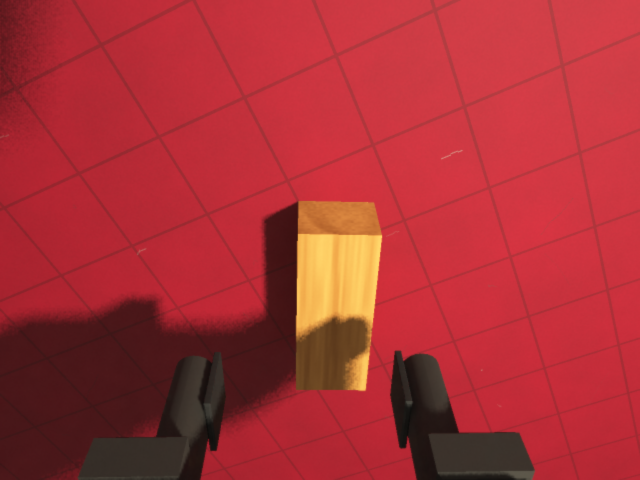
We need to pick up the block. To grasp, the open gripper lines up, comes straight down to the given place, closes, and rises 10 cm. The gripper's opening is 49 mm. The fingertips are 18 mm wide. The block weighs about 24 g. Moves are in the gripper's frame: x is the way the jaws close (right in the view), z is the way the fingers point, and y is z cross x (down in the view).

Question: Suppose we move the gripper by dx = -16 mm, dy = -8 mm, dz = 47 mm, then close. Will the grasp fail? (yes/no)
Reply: yes

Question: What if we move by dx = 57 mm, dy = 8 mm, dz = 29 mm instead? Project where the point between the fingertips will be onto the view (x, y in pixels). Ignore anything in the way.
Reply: [472, 328]

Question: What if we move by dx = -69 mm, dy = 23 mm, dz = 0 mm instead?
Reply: [86, 429]

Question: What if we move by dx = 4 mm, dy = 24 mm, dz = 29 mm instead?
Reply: [318, 363]

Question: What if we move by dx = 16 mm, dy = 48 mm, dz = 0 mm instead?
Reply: [354, 477]

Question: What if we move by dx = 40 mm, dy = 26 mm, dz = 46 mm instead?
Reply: [409, 334]

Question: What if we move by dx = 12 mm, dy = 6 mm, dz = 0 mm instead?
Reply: [347, 387]
